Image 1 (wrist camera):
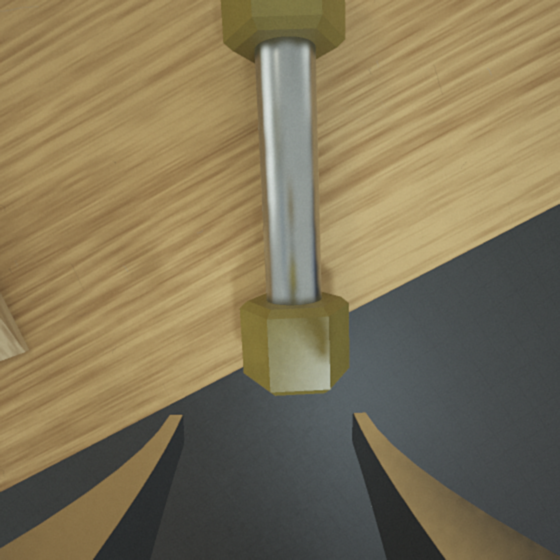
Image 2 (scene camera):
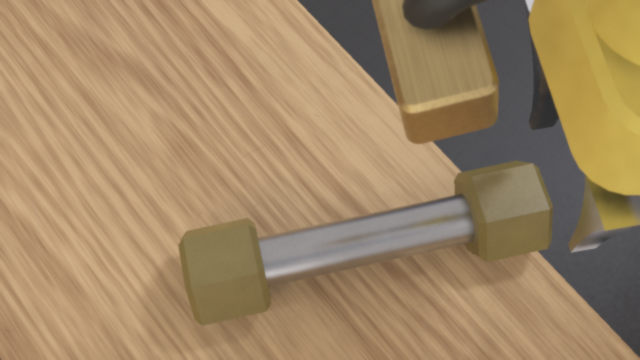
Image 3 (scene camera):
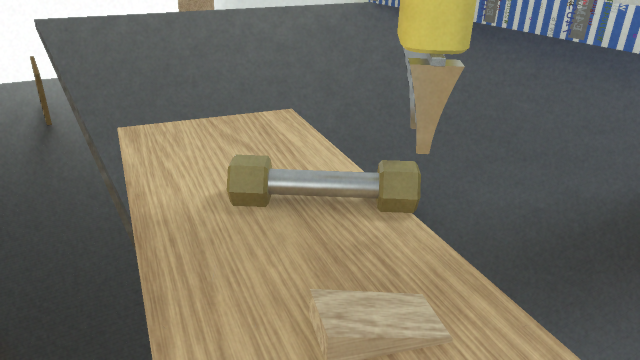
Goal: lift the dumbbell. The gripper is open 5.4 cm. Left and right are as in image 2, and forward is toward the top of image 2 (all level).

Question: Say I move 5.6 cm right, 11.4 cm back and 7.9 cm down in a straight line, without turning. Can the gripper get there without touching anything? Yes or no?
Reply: No
